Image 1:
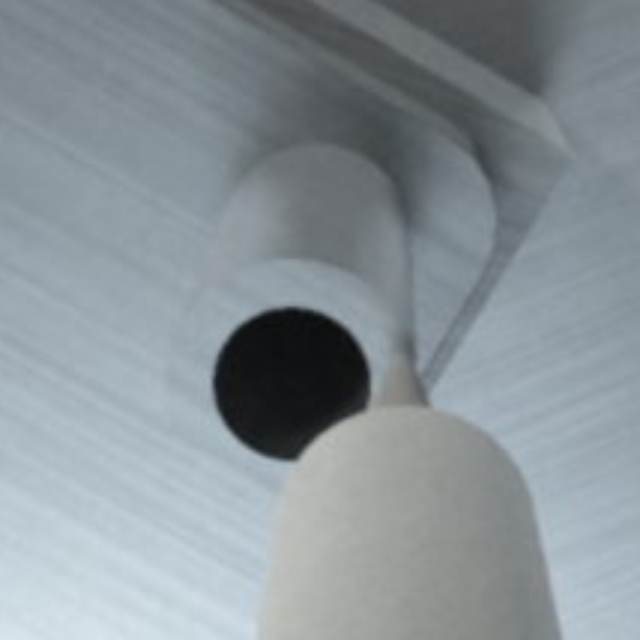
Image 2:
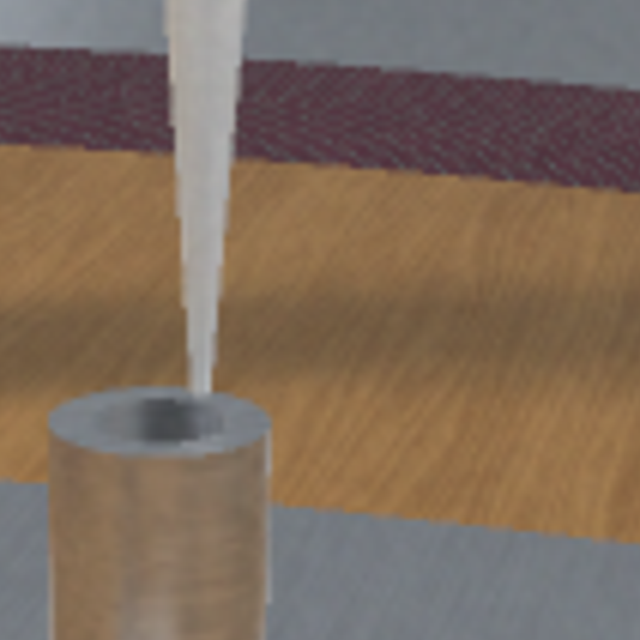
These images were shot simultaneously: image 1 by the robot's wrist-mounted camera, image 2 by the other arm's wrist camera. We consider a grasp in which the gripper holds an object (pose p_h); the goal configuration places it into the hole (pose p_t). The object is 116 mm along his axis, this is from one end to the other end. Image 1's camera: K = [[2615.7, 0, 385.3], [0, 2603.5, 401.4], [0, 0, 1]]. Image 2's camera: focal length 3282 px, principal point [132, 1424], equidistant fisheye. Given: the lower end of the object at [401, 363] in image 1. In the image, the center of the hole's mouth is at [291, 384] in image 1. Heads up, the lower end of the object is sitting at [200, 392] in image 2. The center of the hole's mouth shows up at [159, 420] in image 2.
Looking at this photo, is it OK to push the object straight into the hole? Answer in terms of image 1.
Not yet. Move the object 8.5 mm left and 1.7 mm down in the image. Then slide it straight in.
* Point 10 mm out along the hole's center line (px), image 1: [287, 412]
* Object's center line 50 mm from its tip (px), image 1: [405, 533]
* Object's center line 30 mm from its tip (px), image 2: [204, 74]
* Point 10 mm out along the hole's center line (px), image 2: [160, 314]
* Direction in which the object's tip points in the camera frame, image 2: [0.00, 0.81, 0.59]
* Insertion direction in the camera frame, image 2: [0.00, 0.81, 0.59]
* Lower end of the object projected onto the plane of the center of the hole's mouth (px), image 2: [200, 394]
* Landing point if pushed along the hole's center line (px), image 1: [401, 362]

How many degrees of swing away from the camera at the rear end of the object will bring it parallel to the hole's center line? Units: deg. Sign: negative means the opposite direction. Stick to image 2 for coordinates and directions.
0.0
